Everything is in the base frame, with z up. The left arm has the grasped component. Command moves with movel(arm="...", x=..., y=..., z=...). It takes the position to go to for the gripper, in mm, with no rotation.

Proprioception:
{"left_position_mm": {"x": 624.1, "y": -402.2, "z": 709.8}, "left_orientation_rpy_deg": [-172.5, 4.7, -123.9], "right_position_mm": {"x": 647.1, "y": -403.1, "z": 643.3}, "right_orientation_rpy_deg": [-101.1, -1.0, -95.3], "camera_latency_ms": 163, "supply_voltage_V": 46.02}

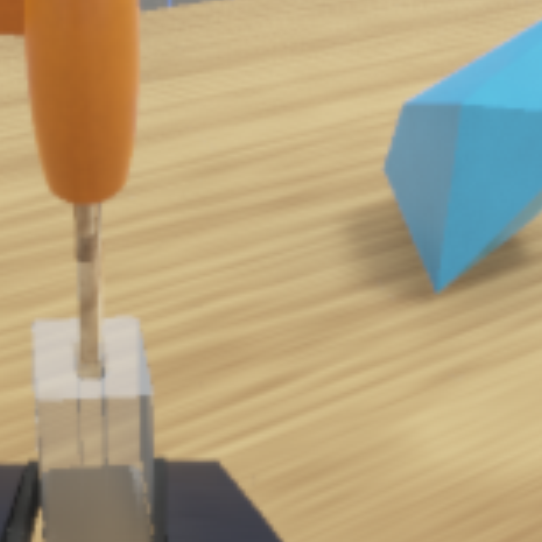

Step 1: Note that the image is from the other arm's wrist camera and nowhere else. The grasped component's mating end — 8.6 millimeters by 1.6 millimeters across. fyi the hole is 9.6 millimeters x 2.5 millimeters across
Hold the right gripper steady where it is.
movel(arm="right", x=647.1, y=-403.1, z=643.3)
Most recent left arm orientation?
[-172.5, 4.7, -123.9]
